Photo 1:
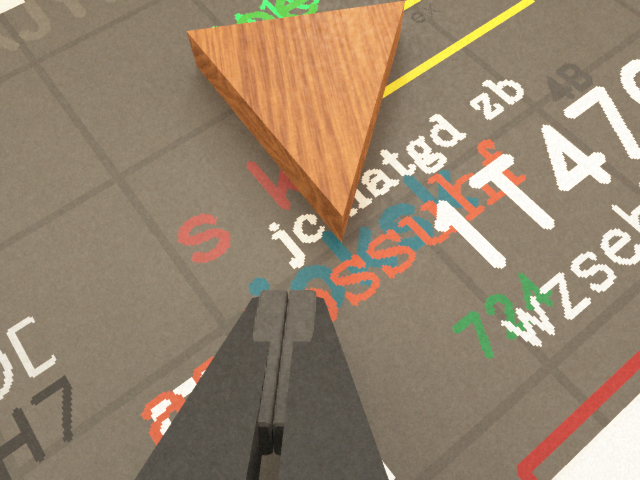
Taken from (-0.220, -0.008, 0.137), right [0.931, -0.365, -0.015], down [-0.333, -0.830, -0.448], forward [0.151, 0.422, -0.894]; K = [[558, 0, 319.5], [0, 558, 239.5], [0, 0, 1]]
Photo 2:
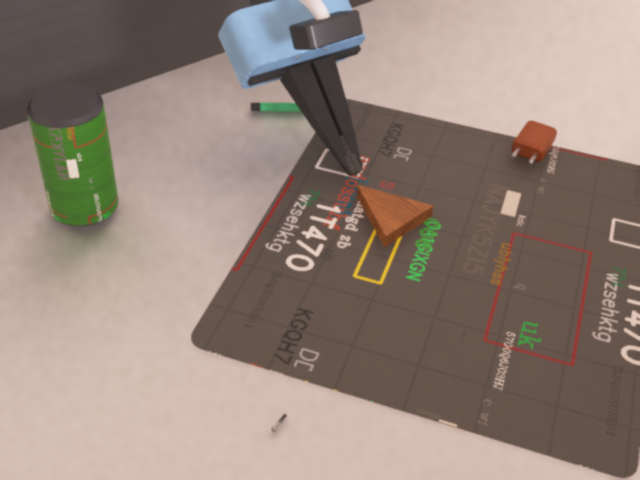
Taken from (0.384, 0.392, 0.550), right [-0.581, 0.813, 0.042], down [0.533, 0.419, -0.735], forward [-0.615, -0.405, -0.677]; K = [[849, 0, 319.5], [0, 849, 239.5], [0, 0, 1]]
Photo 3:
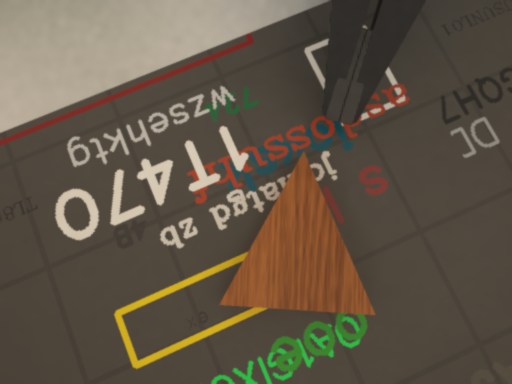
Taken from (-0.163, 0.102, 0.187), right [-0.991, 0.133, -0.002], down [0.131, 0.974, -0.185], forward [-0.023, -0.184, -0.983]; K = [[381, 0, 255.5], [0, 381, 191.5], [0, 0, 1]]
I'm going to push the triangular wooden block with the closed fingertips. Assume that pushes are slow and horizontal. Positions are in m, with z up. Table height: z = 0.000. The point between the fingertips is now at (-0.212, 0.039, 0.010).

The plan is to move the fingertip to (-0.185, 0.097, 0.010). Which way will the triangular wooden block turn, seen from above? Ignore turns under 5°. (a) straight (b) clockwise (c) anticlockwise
c
